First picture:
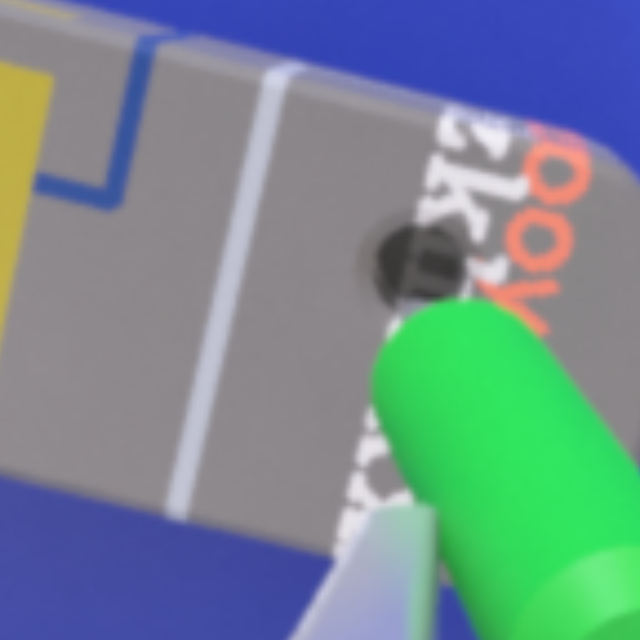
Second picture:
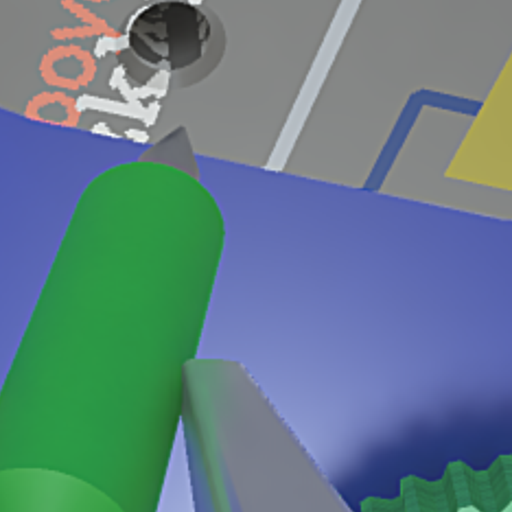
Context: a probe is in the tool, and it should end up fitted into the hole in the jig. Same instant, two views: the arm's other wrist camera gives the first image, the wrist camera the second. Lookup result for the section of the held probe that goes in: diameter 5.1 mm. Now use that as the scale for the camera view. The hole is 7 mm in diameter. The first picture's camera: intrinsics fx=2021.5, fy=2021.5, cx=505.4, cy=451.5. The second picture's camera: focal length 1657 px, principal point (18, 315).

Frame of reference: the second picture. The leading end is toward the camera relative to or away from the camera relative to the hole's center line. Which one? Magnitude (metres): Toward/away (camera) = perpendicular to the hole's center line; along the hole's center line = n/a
0.000 m

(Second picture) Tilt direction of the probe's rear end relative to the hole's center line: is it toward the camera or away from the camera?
Toward

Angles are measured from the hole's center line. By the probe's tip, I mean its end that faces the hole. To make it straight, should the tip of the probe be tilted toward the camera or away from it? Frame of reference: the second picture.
The tip should be tilted 11° toward the camera.

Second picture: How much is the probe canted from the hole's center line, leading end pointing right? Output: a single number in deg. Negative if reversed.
11
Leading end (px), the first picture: (411, 305)
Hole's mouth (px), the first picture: (419, 273)
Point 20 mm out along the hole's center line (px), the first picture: (408, 316)
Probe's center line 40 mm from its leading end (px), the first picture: (565, 558)
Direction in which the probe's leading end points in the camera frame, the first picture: [-0.23, -0.37, 0.90]
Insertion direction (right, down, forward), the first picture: [-0.01, -0.22, 0.98]
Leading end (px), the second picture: (181, 130)
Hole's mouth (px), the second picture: (170, 44)
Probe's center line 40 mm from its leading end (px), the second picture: (82, 432)
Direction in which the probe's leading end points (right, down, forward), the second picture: [0.23, -0.54, 0.81]
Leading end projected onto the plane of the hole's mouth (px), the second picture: (172, 40)
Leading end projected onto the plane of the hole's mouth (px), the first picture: (417, 279)
